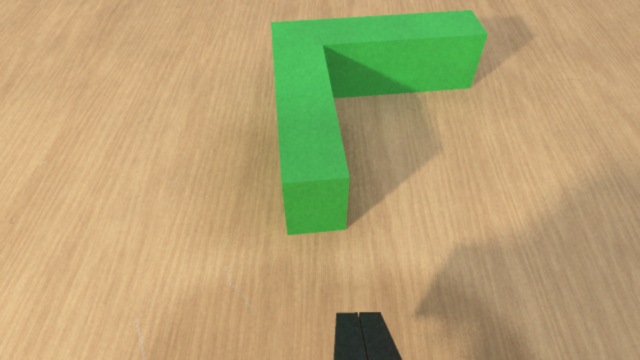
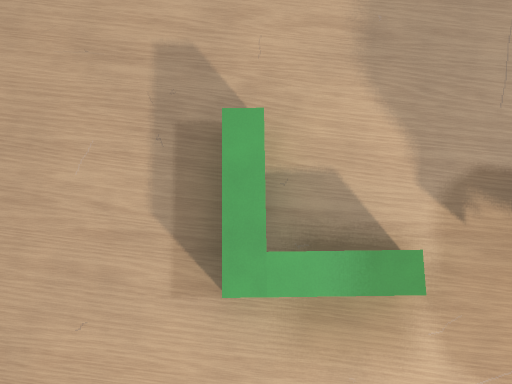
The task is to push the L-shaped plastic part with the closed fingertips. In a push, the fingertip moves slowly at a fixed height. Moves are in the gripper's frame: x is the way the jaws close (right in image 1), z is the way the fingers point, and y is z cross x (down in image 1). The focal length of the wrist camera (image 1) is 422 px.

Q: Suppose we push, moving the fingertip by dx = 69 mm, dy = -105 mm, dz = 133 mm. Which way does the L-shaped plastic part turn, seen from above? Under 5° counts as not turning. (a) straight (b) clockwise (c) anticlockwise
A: c

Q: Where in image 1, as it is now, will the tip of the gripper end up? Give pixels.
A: (465, 7)

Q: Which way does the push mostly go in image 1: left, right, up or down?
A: up

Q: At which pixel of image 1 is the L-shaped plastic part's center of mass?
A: (347, 86)

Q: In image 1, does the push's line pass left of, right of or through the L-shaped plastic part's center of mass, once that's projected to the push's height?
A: Right of it
